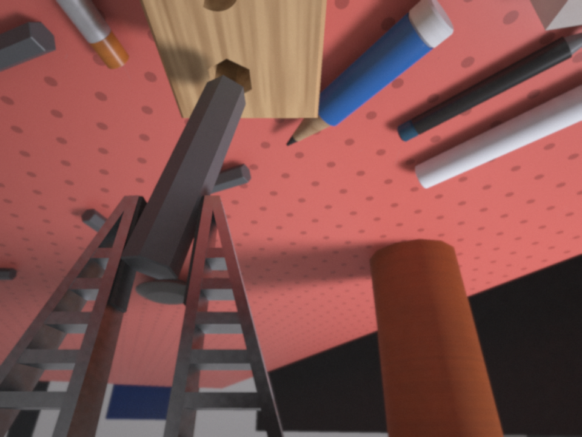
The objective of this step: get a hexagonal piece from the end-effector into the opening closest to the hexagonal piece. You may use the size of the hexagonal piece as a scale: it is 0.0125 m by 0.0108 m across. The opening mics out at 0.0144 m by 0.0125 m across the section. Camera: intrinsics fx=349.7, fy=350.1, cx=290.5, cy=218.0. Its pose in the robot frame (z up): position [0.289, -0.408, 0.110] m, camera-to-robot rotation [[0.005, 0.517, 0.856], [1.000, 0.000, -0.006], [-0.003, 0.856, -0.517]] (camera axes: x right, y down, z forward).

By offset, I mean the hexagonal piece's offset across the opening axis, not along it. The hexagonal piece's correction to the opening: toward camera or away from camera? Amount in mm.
Away from camera, 2.3 mm.

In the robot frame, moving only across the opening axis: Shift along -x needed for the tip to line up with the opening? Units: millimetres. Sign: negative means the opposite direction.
-2.3

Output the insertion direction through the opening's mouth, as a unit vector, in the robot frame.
[0.00, 0.00, -1.00]

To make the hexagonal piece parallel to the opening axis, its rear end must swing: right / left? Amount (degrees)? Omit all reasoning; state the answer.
11° right

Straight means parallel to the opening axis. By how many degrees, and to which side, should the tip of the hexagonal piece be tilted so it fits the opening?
11° to the left

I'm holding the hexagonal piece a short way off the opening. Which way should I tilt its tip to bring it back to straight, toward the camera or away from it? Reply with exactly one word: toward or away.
away

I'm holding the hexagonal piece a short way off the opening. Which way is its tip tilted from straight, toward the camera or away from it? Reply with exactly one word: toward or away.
toward

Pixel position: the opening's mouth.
[230, 79]

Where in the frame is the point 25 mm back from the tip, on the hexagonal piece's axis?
[199, 156]

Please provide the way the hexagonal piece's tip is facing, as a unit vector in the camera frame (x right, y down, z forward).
[0.20, -0.84, 0.50]

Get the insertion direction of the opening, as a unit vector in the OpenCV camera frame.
[0.00, -0.86, 0.52]

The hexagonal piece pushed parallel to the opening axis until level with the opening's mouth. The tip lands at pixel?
[229, 73]

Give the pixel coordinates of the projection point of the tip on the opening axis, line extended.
[227, 98]
